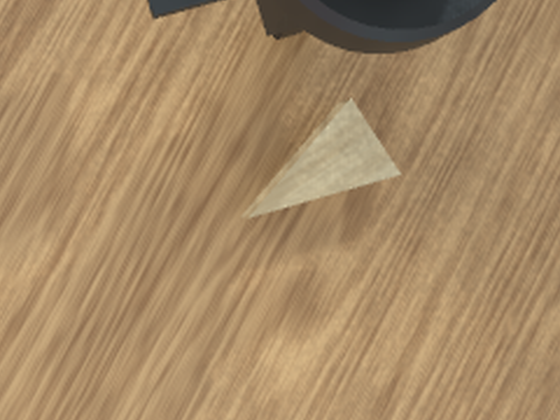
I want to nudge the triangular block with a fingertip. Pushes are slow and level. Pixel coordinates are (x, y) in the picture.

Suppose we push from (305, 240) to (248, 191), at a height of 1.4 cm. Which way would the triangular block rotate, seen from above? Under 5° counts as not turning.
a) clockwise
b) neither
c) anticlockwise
a
